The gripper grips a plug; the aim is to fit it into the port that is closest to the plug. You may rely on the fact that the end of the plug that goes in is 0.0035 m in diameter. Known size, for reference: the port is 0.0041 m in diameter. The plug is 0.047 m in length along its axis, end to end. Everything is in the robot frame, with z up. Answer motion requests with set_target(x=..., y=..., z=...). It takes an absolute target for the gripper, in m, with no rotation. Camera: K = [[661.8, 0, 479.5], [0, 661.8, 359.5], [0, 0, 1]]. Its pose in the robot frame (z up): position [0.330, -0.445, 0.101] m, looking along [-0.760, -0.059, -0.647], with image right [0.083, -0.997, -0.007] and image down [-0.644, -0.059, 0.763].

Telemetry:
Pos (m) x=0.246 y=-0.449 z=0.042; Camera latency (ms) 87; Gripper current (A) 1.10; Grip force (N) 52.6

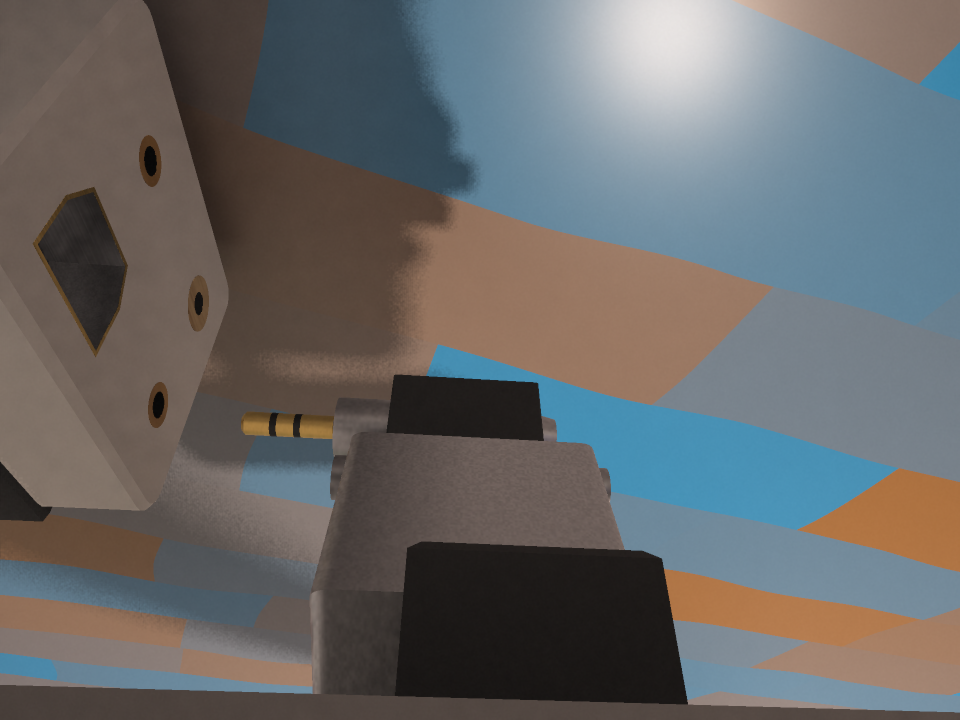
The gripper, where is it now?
x=0.246 y=-0.449 z=0.042

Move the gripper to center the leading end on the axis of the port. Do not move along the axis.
set_target(x=0.246, y=-0.449, z=0.039)
